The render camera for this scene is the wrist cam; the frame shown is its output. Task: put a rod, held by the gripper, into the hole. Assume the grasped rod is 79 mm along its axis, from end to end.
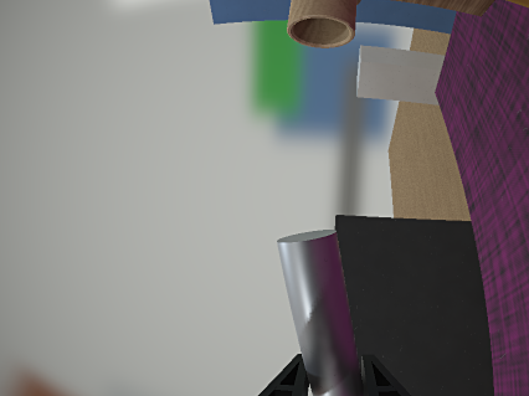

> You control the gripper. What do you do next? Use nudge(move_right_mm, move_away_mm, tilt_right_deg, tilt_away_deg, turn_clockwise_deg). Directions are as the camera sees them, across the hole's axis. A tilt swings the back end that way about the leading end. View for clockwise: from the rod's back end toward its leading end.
nudge(0.0, 0.0, -13, 1, 0)
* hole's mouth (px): (320, 33)
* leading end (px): (306, 235)
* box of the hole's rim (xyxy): [292, 19, 348, 46]
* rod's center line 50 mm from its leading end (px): (333, 369)
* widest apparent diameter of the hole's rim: 56 px
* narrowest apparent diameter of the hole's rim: 27 px
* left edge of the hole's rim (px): (292, 32)
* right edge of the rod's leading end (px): (336, 230)
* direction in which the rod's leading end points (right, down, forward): [-0.16, -0.99, -0.01]
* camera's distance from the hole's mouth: 10.7 cm
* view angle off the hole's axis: 60°
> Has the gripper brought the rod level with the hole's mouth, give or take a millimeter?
no
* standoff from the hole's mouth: 68 mm
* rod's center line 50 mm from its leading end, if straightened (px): (302, 369)
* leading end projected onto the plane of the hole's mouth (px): (320, 33)
